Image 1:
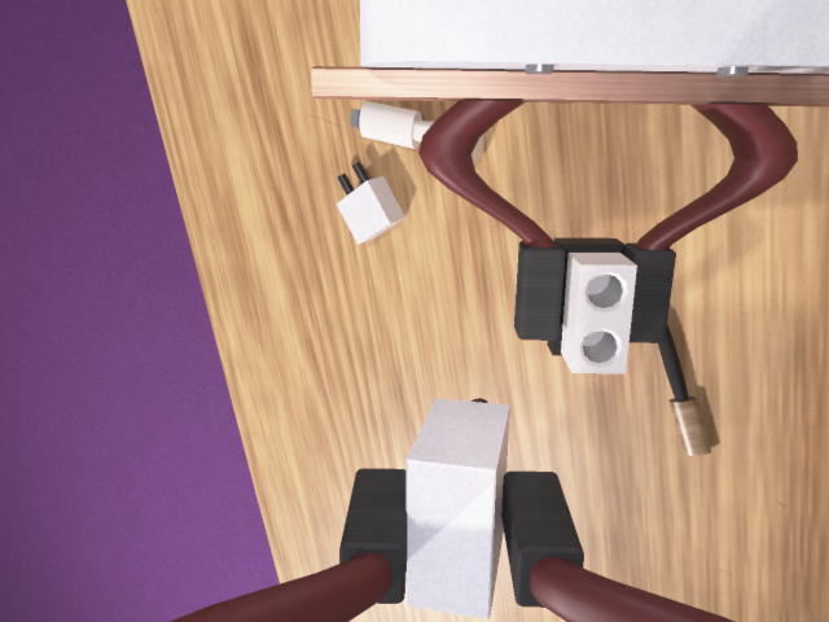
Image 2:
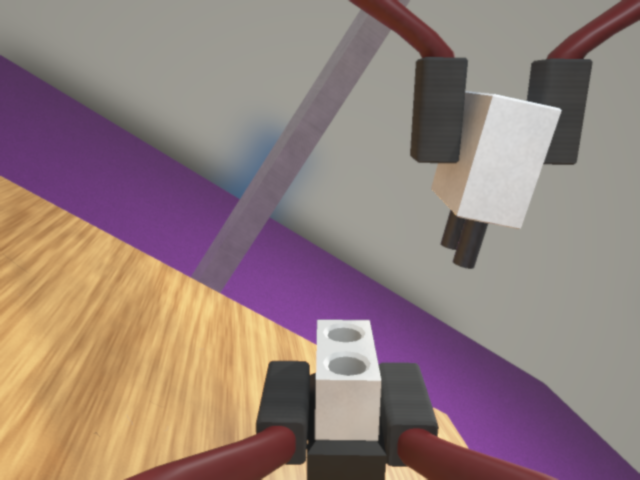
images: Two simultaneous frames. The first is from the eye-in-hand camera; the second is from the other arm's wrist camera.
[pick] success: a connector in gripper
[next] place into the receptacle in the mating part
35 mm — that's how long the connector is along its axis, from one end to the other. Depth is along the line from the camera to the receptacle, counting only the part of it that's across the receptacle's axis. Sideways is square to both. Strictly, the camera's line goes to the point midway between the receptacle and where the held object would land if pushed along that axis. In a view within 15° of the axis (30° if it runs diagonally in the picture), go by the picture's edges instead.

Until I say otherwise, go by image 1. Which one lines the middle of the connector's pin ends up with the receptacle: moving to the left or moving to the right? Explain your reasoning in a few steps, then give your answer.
Tip at [478, 437], receptacle at [603, 320]
Gap along the axis ≈ 12.1 mm
Pushed straight in, it lands at [475, 411]
Its miss has a component of 153.1 px to the left
Scale that way ≈ 4.82 px/mm
Offset = 153.1 / 4.82 = 31.8 mm
So: Right
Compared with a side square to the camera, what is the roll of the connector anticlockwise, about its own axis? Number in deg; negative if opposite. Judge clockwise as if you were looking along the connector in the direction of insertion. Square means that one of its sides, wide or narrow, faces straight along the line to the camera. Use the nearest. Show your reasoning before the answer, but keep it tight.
Across its tip, its midline runs from [467, 436] to [490, 438]
Square to the camera, that would run from [467, 434] to [489, 441]
So it's rolled about 13° anticlockwise
So: 13
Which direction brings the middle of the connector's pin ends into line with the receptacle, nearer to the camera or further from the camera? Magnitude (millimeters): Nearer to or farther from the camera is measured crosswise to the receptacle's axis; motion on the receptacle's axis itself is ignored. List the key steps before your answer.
Image 1: tip at [478, 437], receptacle at [603, 320]
Image 2: tip at [456, 255], receptacle at [345, 346]
Let g be the gap along the axis, d the offset away from image 1's camera, and s the offset to the right in image 1
s ≈ -31.8 mm
In image 1 it looks 3.5 mm out along the axis: 0.38 g + 0.88 d + 0.28 s = 3.5
In image 2 it looks 21.3 mm out along the axis: 0.88 g + 0.43 d - 0.22 s = 21.3
Solving: g = 11.9 mm, d = 9.0 mm
So: Nearer, 9.0 mm
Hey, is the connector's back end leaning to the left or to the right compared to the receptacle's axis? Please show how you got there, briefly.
Tip at [478, 437]
30 mm back along its center line: [453, 523]
If it were straight, that would be at [491, 529]
The difference has a component of 32.1 px to the left
At about 6.42 px/mm, that's 32.1 / 6.42 = 5.0 mm
Its back end leans asin(5.0 / 30) = 10° that way, so its tip points to the right
So: Left
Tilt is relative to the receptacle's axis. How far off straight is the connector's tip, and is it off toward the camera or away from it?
5°, away from the camera
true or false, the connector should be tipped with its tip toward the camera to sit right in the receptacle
true
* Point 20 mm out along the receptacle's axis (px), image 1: [631, 354]
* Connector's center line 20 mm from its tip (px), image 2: [482, 168]
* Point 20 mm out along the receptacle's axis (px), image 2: [348, 248]
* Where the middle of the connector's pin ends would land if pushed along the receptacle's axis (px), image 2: [451, 304]
